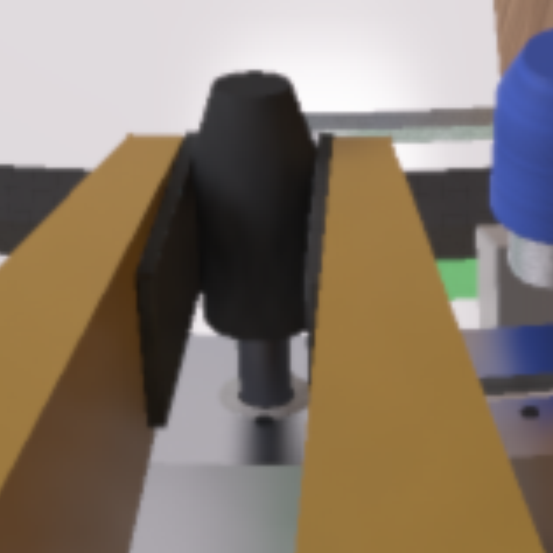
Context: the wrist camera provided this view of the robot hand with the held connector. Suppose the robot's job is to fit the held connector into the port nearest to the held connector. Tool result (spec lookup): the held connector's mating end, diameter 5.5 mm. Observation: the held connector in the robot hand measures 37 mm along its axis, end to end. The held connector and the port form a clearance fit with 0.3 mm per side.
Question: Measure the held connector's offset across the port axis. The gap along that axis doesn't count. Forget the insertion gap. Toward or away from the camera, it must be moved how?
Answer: Away from the camera

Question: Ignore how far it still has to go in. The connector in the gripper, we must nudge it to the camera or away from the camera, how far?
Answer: Away from the camera, 2.7 mm.

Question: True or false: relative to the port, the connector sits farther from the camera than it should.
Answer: False
